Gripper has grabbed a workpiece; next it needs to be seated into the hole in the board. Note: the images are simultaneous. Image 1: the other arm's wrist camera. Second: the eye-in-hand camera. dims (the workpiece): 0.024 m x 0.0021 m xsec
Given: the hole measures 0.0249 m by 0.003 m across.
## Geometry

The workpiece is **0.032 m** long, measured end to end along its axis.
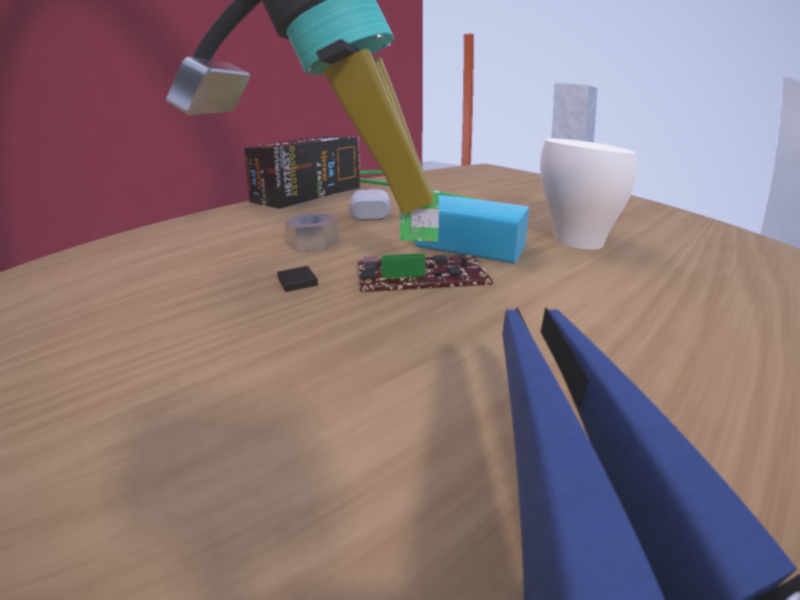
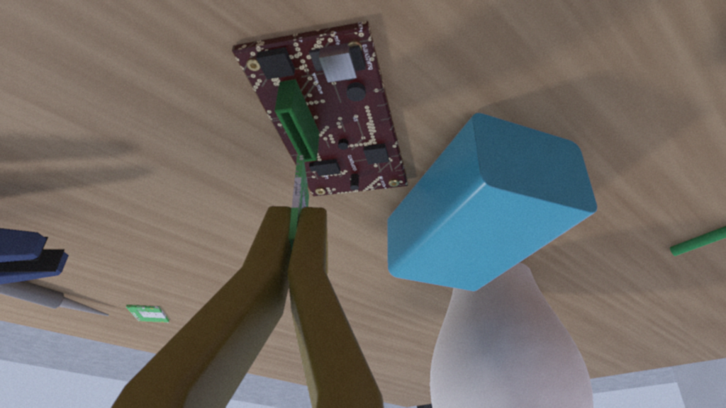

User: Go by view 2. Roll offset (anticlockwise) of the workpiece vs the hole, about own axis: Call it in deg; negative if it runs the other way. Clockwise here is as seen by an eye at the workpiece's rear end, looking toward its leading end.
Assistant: -13
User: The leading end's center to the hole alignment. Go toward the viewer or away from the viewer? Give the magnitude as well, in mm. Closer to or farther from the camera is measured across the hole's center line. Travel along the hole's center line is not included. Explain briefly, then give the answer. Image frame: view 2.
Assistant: View 2: leading end at (303, 176), hole at (297, 137)
View 1: leading end at (418, 240), hole at (403, 255)
Let g be the gap along the axis, d the offset away from view 2's camera, and s the offset to the right in view 2
s ≈ 3.8 mm
In view 2 it looks 13.2 mm out along the axis: 0.76 g + 0.65 d - 0.01 s = 13.2
In view 1 it looks 9.7 mm across the axis (right is positive): 0.96 d + 0.27 s = 9.7
Solving: g = 9.7 mm, d = 9.0 mm
So: 9.0 mm toward
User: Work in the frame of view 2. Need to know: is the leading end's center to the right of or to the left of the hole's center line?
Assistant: right
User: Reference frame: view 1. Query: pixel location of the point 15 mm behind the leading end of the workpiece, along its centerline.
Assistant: (419, 217)
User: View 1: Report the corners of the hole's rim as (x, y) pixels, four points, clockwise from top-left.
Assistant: (383, 255), (422, 253), (423, 255), (384, 257)
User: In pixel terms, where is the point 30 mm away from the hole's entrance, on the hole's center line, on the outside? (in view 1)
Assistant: (403, 209)
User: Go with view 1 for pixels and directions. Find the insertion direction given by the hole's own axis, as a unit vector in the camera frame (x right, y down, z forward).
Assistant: [0.00, 0.90, 0.44]
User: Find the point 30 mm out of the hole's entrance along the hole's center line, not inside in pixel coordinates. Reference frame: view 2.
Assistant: (288, 210)
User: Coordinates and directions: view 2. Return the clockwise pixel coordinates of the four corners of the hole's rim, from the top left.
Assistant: (280, 113), (288, 112), (312, 159), (304, 160)
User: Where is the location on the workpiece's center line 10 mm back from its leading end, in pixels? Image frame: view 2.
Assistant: (301, 199)
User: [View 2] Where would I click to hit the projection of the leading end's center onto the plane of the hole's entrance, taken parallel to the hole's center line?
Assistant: (305, 155)
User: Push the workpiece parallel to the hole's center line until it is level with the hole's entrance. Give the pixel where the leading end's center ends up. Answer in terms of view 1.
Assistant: (418, 254)
